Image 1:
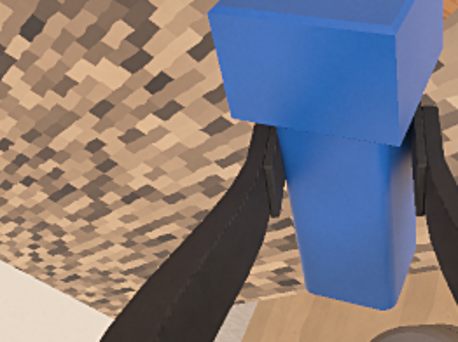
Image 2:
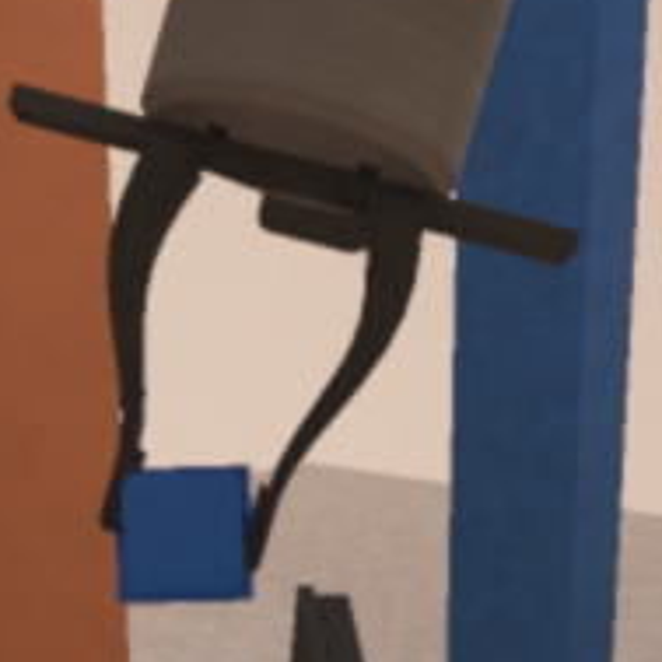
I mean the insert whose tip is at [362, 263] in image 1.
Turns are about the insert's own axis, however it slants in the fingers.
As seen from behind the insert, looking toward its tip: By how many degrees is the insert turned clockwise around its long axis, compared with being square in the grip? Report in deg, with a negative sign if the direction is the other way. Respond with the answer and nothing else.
+18
